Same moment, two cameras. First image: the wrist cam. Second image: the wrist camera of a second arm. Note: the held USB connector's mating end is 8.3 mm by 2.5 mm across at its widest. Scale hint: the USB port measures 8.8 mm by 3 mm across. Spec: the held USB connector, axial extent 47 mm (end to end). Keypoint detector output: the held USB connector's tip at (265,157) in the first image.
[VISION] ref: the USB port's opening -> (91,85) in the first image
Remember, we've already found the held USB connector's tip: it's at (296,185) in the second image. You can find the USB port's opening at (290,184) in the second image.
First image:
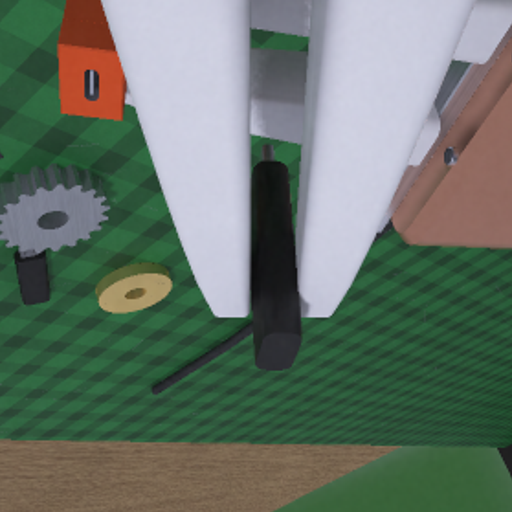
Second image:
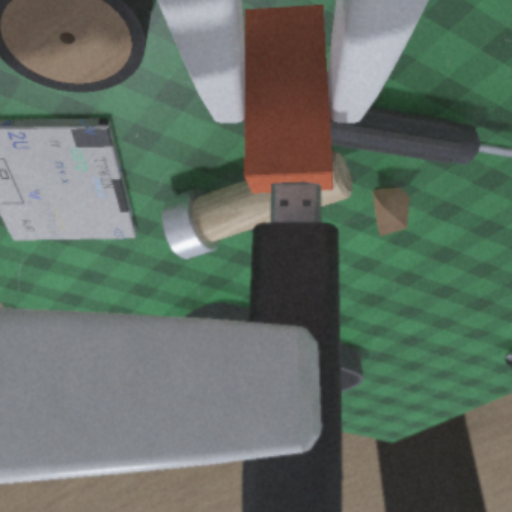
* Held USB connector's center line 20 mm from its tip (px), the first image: (270,232)
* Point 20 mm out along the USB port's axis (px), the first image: (79,158)
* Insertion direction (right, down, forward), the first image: [0.00, -0.84, 0.55]
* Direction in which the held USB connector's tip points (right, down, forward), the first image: [-0.04, -0.82, 0.58]
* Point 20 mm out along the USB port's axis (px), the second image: (292,276)
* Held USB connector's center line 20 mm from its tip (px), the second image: (294,313)
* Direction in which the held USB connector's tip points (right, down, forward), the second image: [0.03, -0.89, 0.45]
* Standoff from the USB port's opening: 11.2 mm
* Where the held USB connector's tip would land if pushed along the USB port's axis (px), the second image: (294,121)
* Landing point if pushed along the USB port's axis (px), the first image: (264,118)
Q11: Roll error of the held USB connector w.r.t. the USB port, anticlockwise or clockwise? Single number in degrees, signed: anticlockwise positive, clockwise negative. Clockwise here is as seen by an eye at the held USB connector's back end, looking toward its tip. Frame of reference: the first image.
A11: 1
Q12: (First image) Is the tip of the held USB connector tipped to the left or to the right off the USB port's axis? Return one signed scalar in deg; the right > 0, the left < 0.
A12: -2
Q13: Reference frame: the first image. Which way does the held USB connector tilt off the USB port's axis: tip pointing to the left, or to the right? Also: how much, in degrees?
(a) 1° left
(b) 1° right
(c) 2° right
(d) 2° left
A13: d
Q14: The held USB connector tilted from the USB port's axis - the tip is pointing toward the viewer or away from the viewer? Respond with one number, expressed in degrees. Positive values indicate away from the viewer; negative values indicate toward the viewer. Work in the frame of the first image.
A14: 2
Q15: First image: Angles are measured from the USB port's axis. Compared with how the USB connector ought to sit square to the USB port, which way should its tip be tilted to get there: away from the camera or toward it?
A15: Toward it
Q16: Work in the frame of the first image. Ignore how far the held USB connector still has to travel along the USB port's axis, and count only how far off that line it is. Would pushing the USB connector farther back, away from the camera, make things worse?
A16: Yes
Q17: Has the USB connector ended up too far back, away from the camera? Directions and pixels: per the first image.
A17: Yes
